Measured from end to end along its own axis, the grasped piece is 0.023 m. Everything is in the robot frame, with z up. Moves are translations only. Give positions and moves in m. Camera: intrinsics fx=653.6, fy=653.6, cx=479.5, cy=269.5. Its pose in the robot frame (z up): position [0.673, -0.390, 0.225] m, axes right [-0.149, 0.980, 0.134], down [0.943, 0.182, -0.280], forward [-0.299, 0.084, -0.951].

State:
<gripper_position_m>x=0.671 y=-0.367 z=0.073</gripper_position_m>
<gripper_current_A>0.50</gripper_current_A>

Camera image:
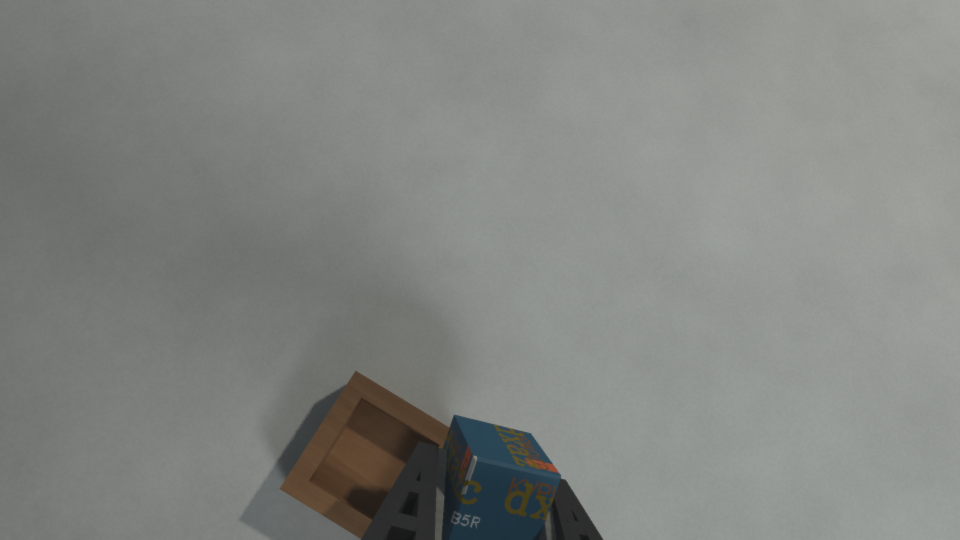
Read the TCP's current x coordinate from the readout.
0.671
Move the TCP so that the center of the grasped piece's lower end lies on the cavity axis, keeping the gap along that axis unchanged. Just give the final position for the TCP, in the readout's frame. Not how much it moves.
x=0.675 y=-0.391 z=0.073
